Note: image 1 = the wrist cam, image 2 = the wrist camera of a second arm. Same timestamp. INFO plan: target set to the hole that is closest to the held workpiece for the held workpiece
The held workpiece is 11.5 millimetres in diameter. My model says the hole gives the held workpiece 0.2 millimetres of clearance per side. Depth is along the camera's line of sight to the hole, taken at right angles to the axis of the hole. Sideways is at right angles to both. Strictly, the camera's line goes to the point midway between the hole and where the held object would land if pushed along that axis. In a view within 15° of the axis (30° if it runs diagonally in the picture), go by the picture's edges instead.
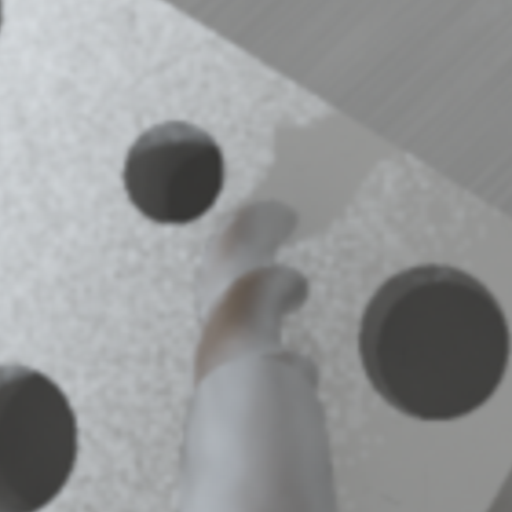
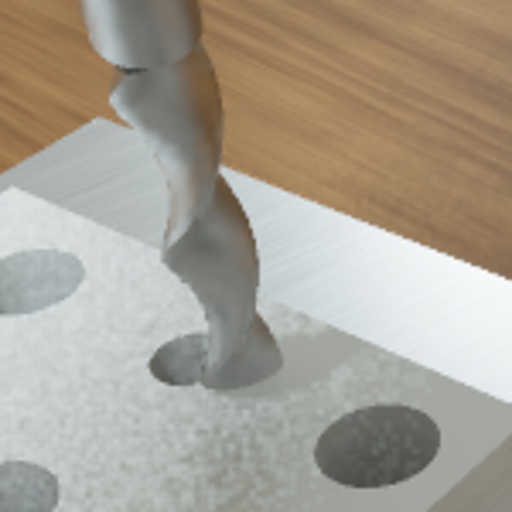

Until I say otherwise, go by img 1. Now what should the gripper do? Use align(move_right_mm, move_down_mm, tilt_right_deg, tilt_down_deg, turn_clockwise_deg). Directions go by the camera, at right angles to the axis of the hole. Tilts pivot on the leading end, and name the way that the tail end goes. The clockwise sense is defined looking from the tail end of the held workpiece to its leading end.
align(-9.4, -7.4, -7, -18, 0)
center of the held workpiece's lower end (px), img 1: (251, 234)
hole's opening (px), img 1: (174, 172)
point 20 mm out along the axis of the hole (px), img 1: (144, 151)
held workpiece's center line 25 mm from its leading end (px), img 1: (252, 292)
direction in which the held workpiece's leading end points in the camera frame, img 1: [0.00, 0.02, 1.00]
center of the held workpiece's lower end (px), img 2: (241, 371)
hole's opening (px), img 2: (192, 358)
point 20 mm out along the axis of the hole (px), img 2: (157, 243)
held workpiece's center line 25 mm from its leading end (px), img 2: (212, 265)
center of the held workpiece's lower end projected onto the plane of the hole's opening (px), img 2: (247, 391)
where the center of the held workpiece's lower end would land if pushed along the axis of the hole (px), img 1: (255, 237)

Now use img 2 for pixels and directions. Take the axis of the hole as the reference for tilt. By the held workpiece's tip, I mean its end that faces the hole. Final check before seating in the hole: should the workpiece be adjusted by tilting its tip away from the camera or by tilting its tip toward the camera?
It should be adjusted by tilting its tip 19° toward the camera.

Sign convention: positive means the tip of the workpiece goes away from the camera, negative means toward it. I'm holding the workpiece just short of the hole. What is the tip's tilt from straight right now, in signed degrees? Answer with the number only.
19
